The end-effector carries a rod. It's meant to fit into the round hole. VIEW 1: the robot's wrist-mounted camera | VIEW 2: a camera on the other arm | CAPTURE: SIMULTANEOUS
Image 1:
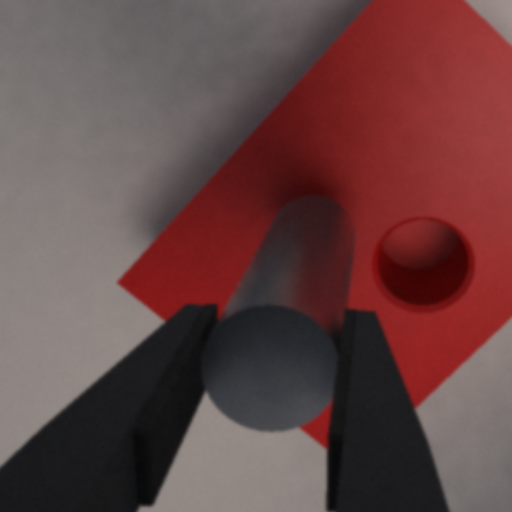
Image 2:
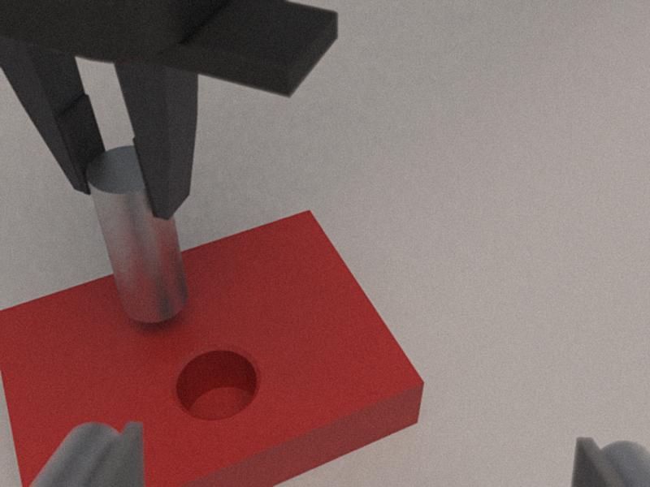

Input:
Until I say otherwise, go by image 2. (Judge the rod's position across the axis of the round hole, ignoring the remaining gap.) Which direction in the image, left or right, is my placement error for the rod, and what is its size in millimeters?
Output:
Left, 10.6 mm
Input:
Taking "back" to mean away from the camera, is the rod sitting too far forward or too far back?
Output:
too far back
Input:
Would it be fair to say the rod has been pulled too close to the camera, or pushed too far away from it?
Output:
pushed
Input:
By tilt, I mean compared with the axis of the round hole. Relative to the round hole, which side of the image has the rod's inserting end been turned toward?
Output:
Left
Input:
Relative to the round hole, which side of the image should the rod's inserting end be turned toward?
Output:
Right
